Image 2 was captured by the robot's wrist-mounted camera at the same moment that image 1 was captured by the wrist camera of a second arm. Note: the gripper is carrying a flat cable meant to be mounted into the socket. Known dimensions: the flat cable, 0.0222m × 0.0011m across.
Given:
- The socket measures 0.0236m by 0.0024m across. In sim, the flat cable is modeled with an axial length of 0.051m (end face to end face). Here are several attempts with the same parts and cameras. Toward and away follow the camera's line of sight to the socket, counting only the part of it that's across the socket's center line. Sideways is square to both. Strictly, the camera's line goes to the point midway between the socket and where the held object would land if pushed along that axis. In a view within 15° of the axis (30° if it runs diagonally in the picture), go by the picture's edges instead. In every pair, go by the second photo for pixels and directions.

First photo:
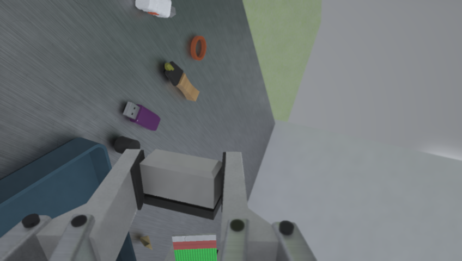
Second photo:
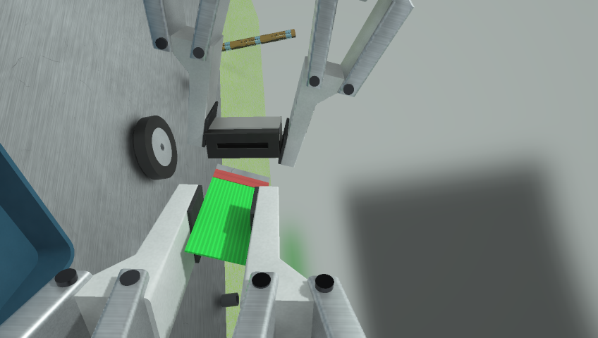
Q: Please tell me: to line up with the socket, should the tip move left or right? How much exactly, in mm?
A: 4 mm left

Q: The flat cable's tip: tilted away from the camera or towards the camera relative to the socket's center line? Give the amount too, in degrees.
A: 2.9° towards

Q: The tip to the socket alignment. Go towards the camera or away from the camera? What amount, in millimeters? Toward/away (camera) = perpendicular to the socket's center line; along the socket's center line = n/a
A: 1 mm towards
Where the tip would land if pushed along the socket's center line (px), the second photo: (250, 150)
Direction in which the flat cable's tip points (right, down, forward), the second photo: [0.00, -0.51, 0.86]
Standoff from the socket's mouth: 21 mm

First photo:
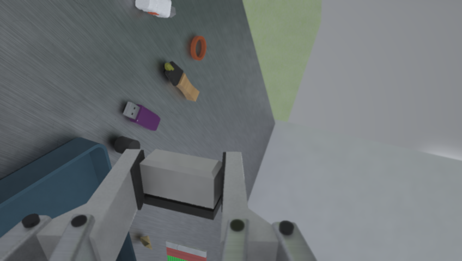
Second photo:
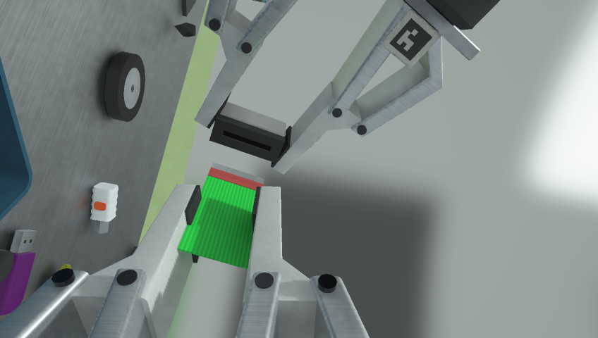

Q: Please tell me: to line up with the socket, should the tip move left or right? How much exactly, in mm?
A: 0 mm

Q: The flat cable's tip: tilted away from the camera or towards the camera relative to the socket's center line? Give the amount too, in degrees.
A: 0.0°

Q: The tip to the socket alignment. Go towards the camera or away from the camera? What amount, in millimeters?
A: 0 mm
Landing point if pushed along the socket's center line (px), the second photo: (246, 141)
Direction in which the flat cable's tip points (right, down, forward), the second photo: [0.00, -0.51, 0.86]
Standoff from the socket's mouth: 28 mm

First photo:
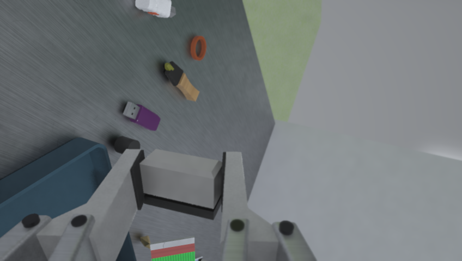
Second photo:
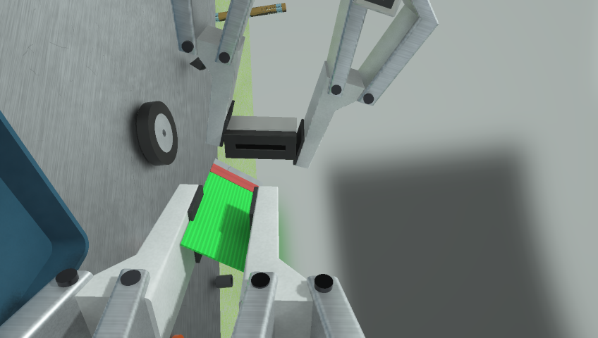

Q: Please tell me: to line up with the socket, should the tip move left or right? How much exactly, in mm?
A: 7 mm right

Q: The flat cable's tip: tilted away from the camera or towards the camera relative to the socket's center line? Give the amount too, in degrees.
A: 0.0°
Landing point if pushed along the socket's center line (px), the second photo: (246, 144)
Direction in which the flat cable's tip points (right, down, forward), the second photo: [0.00, -0.51, 0.86]
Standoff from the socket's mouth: 25 mm

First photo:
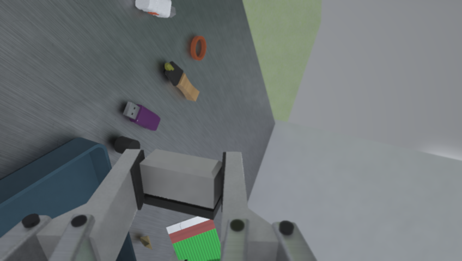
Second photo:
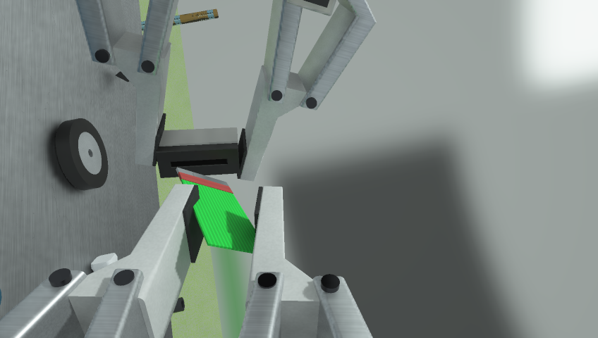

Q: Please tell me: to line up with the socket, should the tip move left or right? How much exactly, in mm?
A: 2 mm left

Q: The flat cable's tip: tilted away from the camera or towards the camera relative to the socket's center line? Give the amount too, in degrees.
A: 5.1° away

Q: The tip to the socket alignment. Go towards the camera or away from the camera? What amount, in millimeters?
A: 0 mm
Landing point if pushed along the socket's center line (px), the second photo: (203, 164)
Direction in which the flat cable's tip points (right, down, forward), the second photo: [-0.44, -0.43, 0.79]
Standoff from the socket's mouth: 10 mm
